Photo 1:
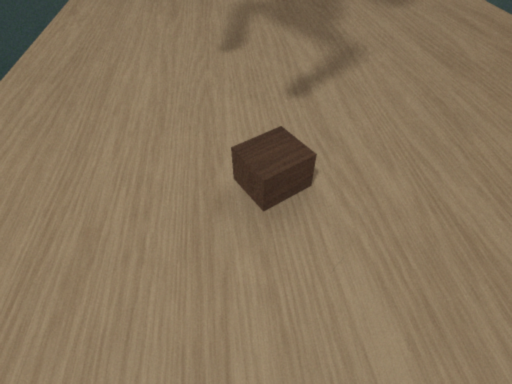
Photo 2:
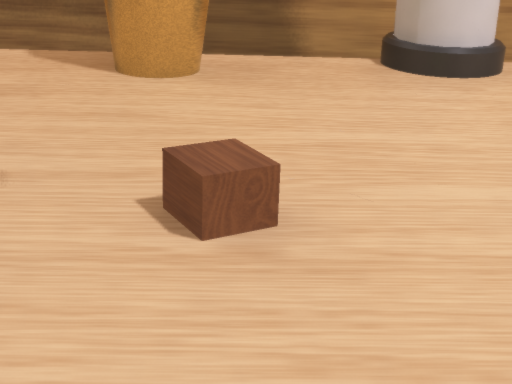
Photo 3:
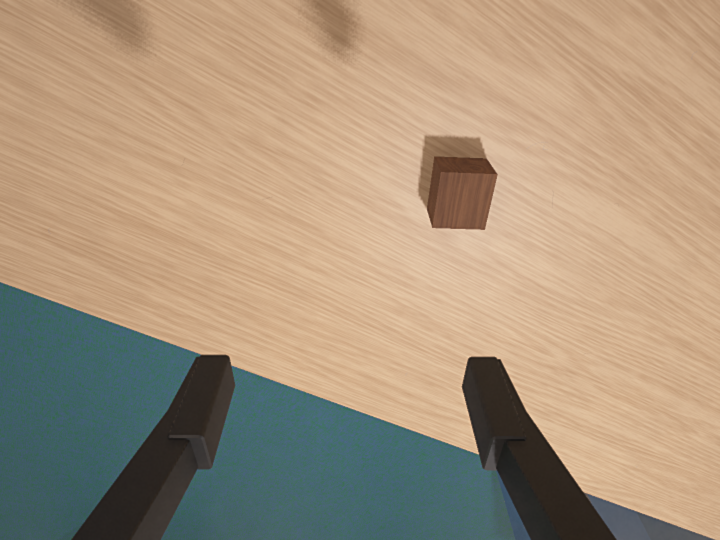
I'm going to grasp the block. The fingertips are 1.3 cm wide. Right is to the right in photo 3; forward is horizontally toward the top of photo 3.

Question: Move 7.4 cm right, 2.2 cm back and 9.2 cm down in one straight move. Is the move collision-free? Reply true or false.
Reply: true

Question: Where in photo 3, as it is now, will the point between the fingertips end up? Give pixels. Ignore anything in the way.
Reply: (489, 269)

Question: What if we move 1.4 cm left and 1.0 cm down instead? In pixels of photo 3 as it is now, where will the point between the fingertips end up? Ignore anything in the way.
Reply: (308, 349)

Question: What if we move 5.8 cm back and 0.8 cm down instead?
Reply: (351, 453)

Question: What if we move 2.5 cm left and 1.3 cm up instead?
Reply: (269, 403)

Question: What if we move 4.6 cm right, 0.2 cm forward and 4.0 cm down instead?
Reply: (464, 293)
